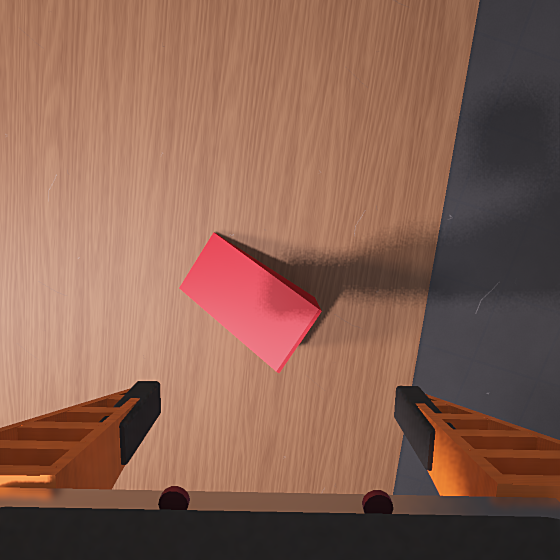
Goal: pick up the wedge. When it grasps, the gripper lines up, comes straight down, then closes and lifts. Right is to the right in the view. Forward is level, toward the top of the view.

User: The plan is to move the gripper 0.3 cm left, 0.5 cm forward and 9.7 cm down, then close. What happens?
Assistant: It slips out of the fingers as they lift.

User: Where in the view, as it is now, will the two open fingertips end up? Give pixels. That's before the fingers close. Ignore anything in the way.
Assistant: (210, 313) and (338, 315)

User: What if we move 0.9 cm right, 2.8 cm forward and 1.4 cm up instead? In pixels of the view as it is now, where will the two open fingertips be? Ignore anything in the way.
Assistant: (172, 326) and (447, 331)

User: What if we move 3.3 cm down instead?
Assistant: (187, 360) and (369, 363)
